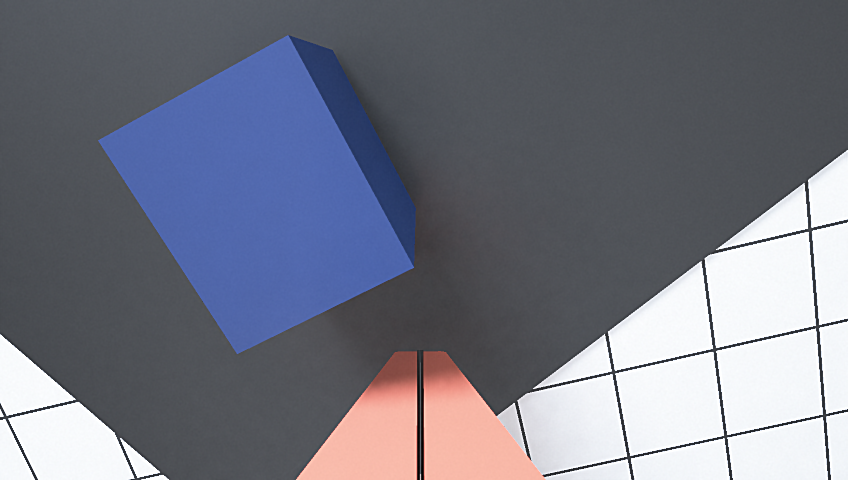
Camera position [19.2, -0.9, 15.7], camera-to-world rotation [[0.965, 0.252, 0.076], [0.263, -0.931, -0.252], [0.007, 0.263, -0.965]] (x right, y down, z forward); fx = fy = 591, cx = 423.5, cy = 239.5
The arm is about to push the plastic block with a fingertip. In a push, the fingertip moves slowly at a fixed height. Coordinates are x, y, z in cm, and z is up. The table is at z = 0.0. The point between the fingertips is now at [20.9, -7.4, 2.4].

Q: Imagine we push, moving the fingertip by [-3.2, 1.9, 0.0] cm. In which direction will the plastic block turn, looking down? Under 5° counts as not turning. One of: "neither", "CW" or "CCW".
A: CW
